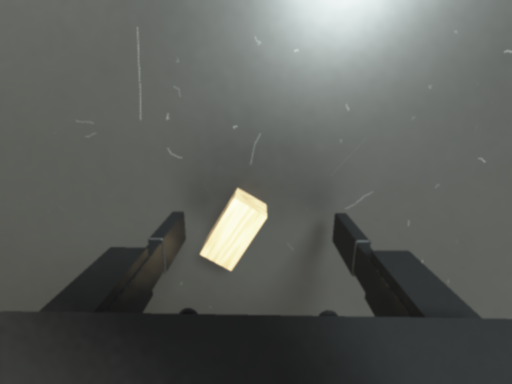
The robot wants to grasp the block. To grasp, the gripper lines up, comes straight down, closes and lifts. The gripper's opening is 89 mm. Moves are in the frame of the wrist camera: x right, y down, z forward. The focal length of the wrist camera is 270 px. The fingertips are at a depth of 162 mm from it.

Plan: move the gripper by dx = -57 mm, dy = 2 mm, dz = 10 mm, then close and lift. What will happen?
A finger hits the block on the way in.
